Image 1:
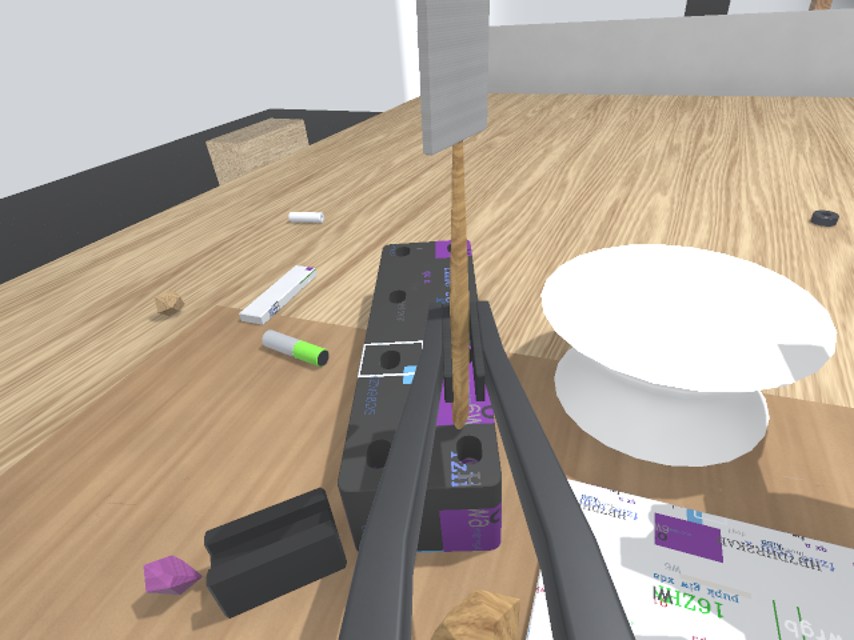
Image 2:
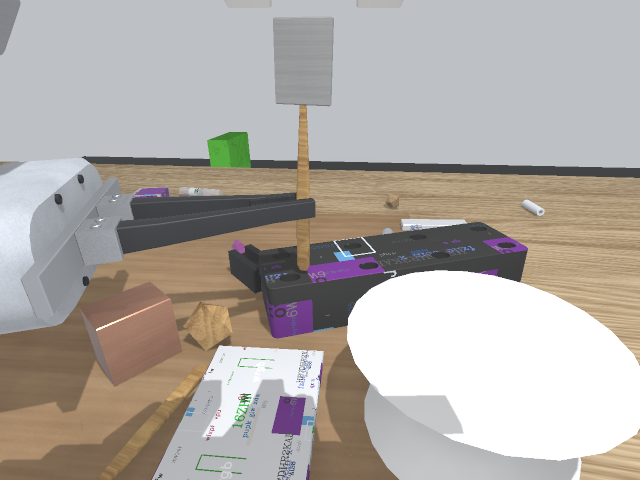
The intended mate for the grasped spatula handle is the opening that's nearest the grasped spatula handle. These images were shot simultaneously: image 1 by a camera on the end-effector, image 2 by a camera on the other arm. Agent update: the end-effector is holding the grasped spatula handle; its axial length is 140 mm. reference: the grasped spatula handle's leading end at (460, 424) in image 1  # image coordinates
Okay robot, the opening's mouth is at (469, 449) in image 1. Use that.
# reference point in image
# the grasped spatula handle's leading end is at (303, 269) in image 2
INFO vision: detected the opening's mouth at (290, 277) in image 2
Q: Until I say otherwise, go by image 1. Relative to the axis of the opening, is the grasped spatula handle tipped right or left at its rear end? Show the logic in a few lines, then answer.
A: Leading end at (460, 424)
50 mm back along its center line: (459, 307)
If it were straight, that would be at (454, 310)
The difference has a component of 5.5 px right
At about 3.23 px/mm, that's 5.5 / 3.23 = 1.7 mm
Its rear end leans asin(1.7 / 50) = 2° that way, so its leading end points left
=> Right
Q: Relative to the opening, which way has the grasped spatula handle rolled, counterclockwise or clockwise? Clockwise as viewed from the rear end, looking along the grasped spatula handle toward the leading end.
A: Clockwise
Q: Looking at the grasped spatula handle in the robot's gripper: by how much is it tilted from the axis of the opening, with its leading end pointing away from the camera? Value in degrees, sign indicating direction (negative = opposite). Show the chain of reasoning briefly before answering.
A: If it were straight, the grasped spatula handle would be seen about 44° from end-on
It's seen about 45° from end-on
Its rear end leans 45 - 44 = 1° farther from the camera, so its leading end points closer to the camera
=> -1
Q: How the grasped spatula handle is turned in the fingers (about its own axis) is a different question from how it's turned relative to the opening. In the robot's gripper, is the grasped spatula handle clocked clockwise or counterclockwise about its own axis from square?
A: Clockwise
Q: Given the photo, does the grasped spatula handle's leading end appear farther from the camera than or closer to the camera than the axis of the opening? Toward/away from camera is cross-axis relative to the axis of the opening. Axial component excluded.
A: Farther
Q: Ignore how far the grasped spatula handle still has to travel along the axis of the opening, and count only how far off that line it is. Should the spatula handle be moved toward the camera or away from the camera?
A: toward the camera
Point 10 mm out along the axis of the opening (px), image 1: (468, 430)
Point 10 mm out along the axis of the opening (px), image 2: (289, 263)
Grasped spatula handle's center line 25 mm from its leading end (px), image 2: (303, 234)
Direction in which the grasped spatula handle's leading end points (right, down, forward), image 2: [-0.01, 0.90, 0.44]
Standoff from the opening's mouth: 3.0 mm
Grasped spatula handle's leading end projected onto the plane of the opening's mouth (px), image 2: (303, 273)
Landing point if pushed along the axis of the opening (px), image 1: (461, 430)
